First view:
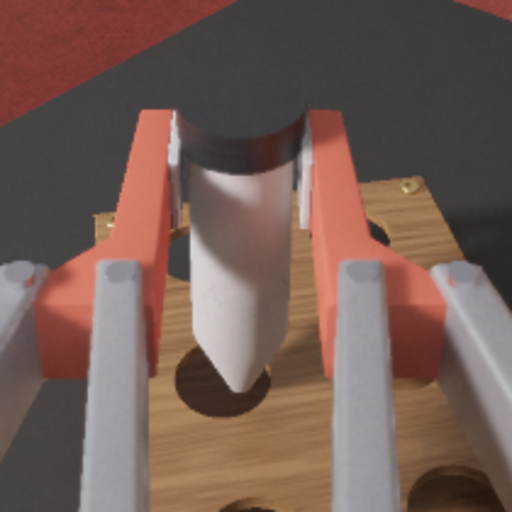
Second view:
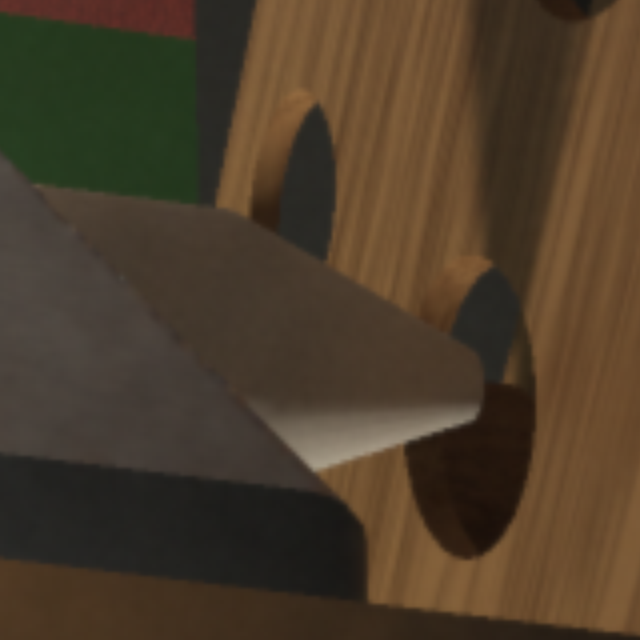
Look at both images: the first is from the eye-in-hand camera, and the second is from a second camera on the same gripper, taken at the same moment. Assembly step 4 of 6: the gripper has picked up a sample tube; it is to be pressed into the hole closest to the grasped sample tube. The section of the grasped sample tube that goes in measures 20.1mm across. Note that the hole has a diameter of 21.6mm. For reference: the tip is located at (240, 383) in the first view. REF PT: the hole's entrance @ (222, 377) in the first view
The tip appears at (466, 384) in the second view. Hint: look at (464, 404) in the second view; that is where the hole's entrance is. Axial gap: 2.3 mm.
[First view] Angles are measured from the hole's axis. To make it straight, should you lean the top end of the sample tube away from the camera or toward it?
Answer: away
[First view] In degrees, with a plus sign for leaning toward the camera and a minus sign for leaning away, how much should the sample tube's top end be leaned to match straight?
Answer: -2°
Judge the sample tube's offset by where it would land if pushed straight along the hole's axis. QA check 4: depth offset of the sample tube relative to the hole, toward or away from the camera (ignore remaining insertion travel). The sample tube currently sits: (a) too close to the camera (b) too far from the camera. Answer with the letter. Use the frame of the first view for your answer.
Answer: a
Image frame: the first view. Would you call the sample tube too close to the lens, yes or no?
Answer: Yes
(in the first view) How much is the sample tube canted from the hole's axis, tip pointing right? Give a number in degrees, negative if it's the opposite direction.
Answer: 0
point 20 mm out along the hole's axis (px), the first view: (221, 309)
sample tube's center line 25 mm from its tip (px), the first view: (240, 298)
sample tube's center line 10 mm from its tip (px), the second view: (329, 367)
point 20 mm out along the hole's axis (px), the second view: (195, 366)
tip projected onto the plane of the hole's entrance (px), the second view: (498, 389)
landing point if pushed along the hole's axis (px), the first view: (240, 390)
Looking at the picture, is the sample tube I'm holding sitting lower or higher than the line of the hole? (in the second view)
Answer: higher
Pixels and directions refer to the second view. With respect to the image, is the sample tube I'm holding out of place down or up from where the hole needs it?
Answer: up
